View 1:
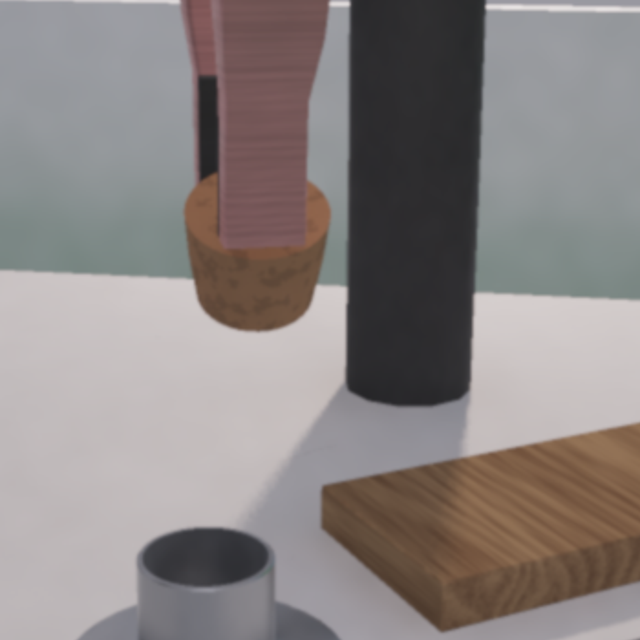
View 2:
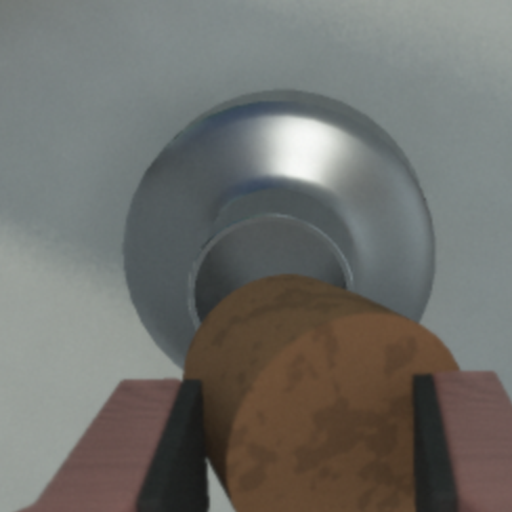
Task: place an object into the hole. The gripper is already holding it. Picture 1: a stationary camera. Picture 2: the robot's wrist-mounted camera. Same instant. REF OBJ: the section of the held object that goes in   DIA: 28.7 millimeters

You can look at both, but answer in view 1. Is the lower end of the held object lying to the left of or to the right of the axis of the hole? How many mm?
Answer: 11 mm right
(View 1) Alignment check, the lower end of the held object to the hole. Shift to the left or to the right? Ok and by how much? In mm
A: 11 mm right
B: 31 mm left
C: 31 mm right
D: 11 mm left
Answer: D
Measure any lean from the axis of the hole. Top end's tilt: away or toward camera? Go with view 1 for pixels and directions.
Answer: toward
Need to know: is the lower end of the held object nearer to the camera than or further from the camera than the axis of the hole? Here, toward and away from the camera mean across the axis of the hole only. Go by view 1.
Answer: Nearer
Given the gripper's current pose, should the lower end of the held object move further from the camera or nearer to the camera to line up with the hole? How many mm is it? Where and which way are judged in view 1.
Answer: 4 mm further
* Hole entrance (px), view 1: (205, 556)
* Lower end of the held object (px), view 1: (254, 291)
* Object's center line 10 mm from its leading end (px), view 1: (256, 256)
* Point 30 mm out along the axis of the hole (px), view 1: (204, 435)
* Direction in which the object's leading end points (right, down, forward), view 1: [-0.04, 0.74, 0.67]
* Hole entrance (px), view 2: (270, 296)
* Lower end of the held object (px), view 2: (276, 367)
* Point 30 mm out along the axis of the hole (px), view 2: (258, 351)
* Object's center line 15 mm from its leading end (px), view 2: (324, 414)
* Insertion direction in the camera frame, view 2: [0.01, -0.23, 0.97]
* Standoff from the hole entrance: 65 mm
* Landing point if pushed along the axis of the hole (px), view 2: (297, 241)
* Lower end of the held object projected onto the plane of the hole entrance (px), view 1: (254, 563)
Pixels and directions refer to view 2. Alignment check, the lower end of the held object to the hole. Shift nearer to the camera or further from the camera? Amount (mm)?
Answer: 12 mm further
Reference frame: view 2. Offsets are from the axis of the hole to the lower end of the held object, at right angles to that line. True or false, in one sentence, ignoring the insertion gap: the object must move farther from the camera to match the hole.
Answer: True, it must move farther from the camera.
